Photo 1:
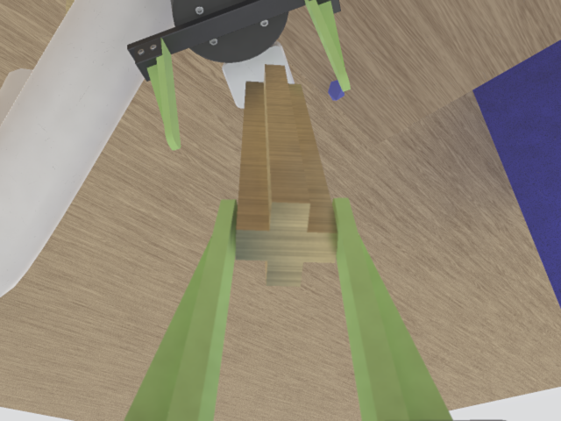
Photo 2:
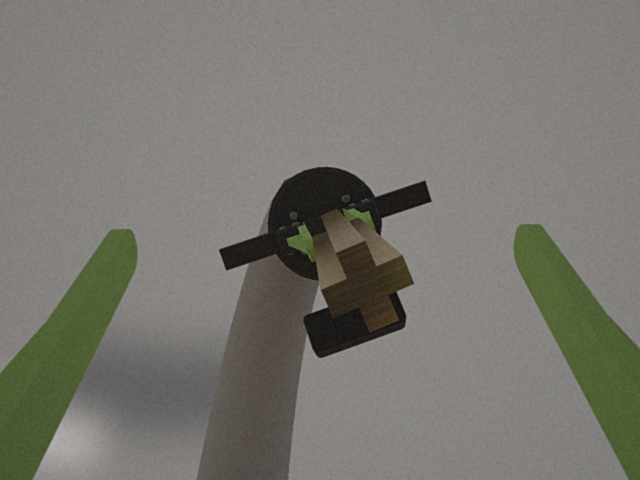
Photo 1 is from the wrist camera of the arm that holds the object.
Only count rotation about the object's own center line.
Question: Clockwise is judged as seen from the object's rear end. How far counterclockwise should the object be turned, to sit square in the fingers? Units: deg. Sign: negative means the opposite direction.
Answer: 5

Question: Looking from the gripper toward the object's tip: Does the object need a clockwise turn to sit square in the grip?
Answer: no

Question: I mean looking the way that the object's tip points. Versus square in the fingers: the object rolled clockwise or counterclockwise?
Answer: clockwise
